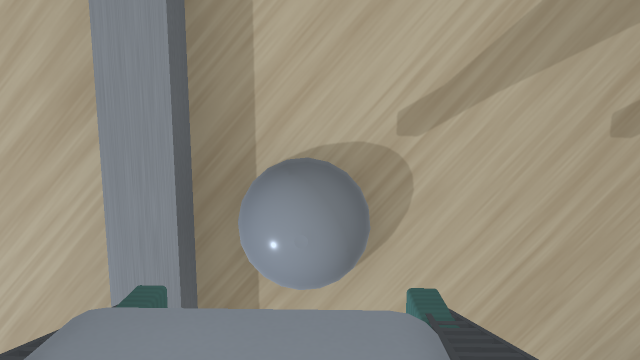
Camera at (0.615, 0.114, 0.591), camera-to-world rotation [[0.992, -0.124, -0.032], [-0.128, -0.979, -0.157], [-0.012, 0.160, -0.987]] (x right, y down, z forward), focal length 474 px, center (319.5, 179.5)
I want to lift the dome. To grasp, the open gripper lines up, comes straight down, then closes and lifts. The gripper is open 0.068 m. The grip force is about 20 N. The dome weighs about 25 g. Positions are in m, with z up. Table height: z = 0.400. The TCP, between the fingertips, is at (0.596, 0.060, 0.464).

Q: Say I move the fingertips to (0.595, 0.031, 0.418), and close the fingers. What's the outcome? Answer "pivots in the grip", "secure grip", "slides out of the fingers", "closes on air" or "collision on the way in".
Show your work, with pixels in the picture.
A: Open fingertips: (216, 321) and (390, 323)
Their height above the table: 0.018 m
Way in: clear.
Between the pads: nothing. They close 0.012 m to the side of it.
Answer: closes on air

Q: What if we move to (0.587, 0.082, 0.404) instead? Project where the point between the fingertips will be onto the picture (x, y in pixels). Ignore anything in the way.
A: (267, 192)

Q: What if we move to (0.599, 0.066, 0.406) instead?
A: (303, 227)
